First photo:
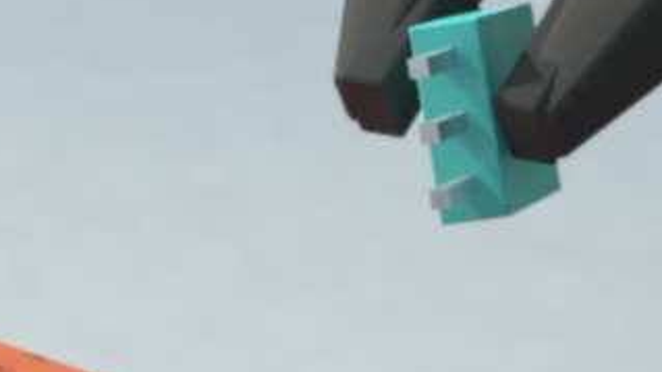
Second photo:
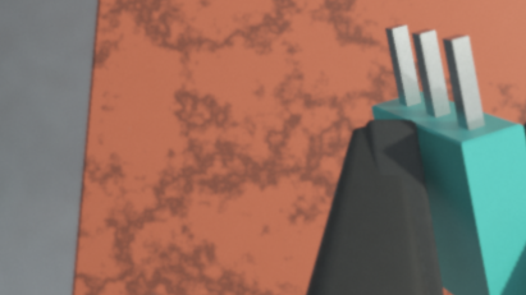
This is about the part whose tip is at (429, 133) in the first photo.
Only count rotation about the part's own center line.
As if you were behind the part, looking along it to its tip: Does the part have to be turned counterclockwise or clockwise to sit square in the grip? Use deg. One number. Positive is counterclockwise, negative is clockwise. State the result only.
15.4
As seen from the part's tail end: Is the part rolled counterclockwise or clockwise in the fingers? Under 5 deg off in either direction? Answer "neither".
Clockwise
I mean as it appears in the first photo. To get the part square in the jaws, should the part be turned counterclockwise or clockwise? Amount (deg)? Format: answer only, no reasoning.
Clockwise, 15.4 deg
